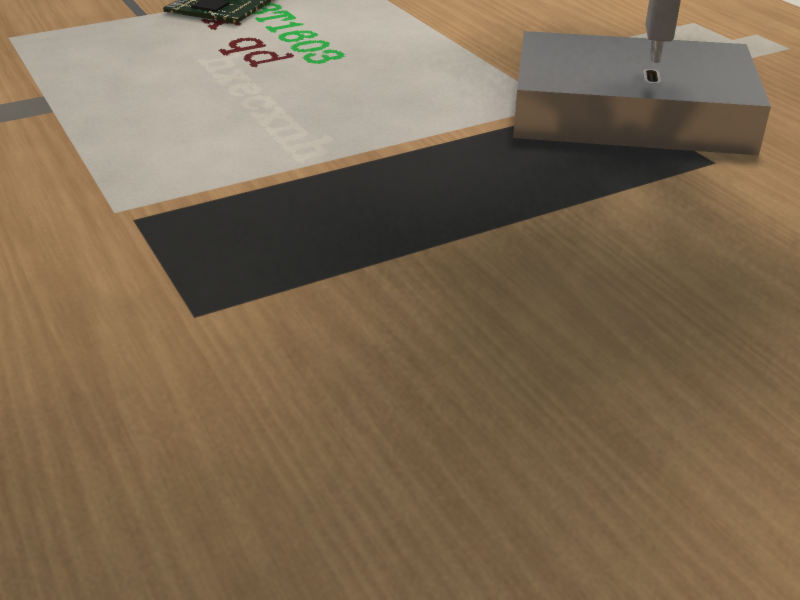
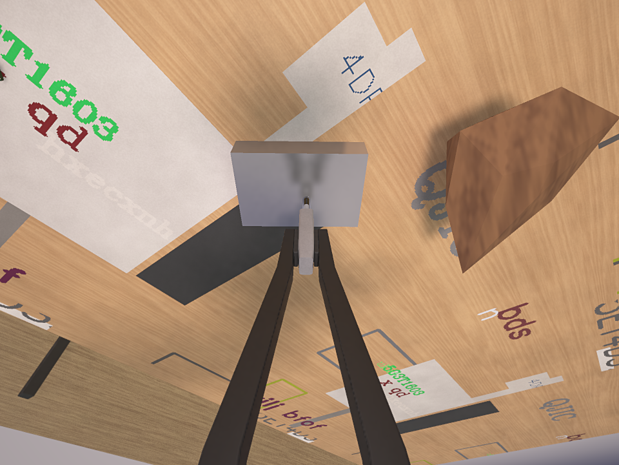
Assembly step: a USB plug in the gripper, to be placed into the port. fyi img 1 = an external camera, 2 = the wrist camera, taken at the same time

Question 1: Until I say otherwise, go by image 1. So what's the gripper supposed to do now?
It's lined up and straight, so guide it straight in.
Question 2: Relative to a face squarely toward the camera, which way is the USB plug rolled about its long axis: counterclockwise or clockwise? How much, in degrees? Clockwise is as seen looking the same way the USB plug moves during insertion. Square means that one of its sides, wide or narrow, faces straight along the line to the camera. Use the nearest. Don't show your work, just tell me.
counterclockwise, 7°
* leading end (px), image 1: [655, 57]
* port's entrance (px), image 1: [652, 76]
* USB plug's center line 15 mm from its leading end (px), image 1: [663, 4]
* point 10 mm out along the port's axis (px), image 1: [657, 41]
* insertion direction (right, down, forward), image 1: [-0.01, 0.81, 0.58]
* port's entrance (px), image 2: [306, 204]
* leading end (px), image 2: [306, 210]
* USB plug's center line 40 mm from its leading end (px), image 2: [305, 264]
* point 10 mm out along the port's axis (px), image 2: [306, 215]
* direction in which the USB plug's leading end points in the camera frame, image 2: [0.00, -0.64, 0.77]
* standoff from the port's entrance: 5.5 mm
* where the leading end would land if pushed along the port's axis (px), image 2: [306, 204]
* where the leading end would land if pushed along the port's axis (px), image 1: [651, 76]
